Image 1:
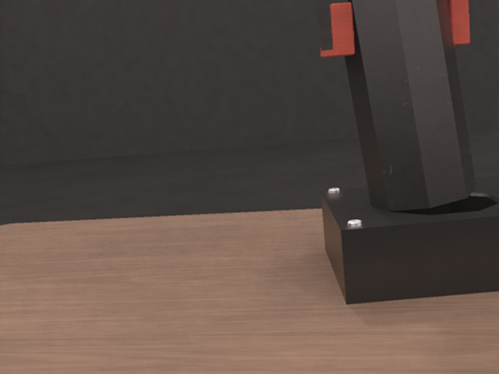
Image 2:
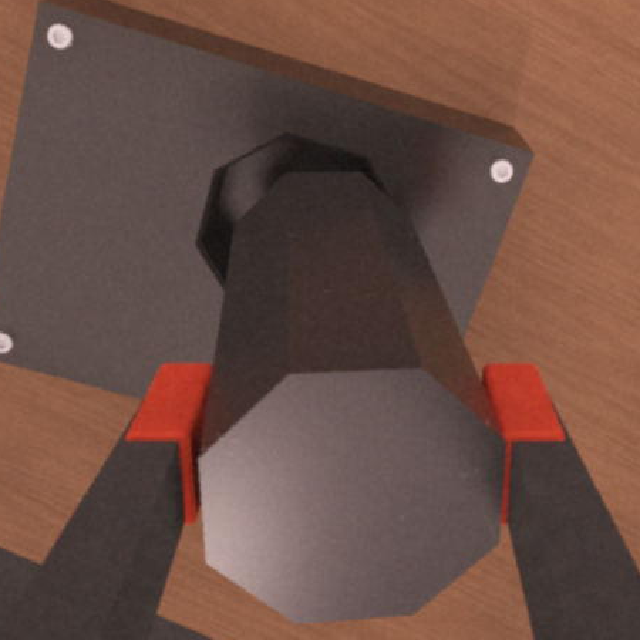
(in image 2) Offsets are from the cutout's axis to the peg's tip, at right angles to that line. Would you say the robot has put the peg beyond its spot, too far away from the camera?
Yes

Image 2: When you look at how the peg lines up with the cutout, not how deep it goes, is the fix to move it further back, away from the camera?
No

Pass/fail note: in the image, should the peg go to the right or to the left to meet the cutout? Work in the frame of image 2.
To the left

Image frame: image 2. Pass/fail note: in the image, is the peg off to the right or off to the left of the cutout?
Off to the right

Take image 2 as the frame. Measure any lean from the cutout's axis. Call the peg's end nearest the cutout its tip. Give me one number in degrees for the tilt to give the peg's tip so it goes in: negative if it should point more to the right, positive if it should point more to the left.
-6°
